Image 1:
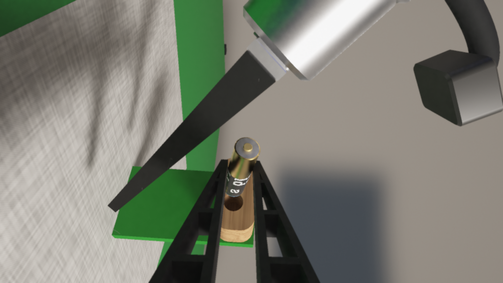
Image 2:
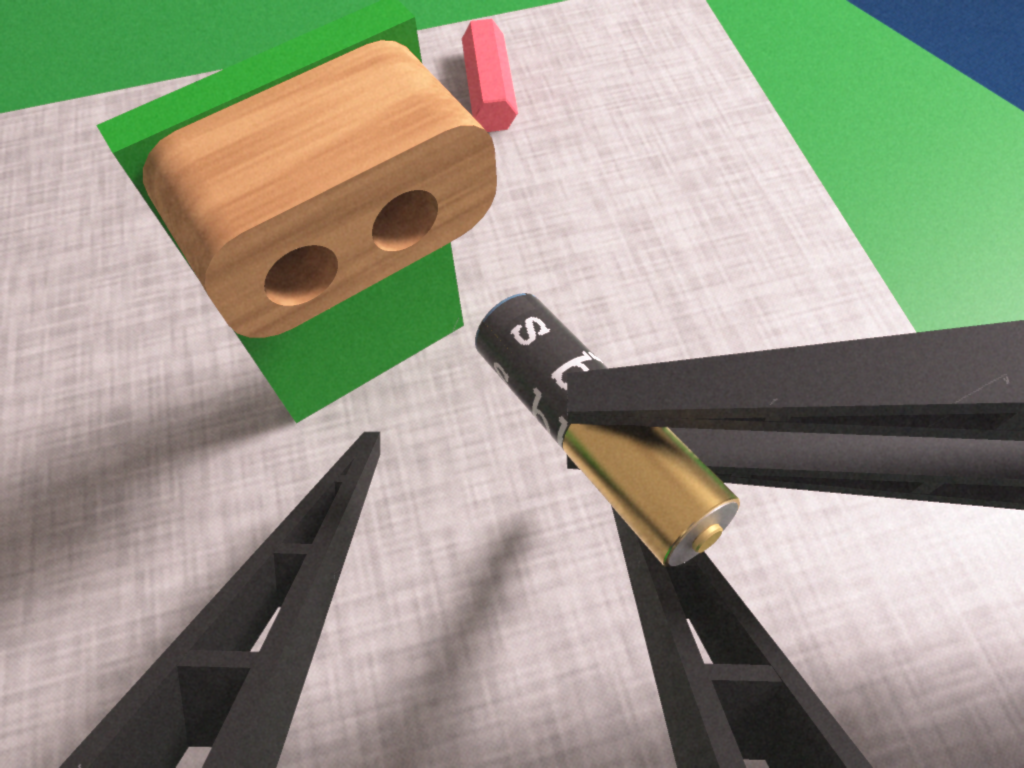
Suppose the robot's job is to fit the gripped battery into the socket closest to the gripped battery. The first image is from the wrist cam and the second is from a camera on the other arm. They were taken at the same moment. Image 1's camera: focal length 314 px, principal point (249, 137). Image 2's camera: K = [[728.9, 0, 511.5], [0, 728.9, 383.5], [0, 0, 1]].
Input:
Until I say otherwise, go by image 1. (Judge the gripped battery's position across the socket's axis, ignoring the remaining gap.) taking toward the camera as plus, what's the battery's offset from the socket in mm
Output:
+3 mm
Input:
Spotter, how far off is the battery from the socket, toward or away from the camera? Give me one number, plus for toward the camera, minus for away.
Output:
+3 mm
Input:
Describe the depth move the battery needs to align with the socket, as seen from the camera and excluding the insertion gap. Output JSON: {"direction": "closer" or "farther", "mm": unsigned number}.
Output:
{"direction": "farther", "mm": 3}
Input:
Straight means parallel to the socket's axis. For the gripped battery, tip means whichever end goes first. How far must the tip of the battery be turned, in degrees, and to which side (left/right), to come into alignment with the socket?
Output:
9 degrees, right
